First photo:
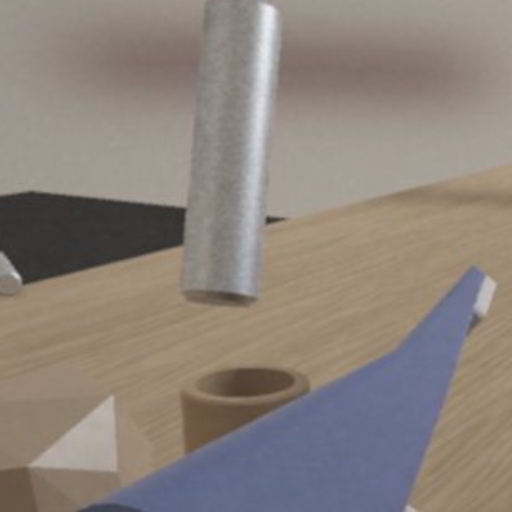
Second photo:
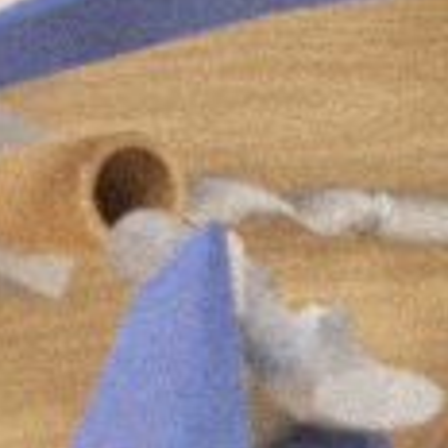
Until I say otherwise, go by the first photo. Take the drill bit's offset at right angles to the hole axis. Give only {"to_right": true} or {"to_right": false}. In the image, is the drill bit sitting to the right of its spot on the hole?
{"to_right": false}
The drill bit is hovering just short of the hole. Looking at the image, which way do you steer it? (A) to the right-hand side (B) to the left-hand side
A
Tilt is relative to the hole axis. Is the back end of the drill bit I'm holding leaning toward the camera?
No.
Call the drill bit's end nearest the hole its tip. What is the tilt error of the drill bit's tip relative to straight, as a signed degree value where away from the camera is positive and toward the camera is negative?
-19.8°
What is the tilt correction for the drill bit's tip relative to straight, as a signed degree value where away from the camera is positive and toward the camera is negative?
+19.8°
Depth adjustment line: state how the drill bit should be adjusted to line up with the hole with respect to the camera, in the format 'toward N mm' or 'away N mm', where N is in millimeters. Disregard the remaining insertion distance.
toward 8.1 mm
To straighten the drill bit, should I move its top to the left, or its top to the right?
Top to the left
